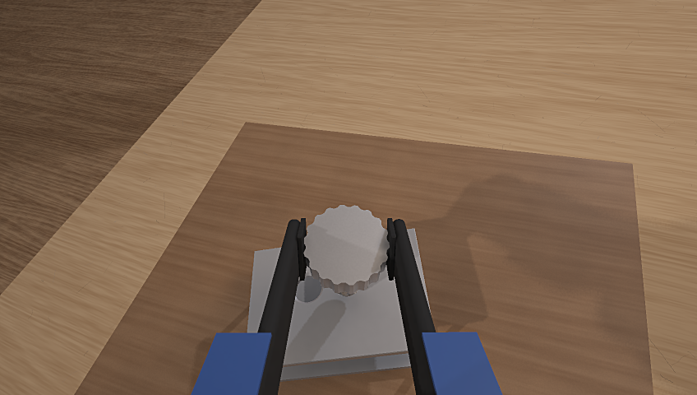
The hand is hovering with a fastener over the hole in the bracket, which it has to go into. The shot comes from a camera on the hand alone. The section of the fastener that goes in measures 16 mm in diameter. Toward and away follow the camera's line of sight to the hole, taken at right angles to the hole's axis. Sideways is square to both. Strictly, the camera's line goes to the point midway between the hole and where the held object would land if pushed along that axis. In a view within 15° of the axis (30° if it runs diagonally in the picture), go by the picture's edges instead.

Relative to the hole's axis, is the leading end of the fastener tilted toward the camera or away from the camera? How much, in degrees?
Away, 11°
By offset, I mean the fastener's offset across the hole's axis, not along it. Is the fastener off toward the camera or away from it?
toward
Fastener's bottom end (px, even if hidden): [346, 283]
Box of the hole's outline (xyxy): [293, 274, 321, 301]
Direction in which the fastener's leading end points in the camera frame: [0.00, 0.50, 0.87]
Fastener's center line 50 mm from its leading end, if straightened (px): [327, 239]
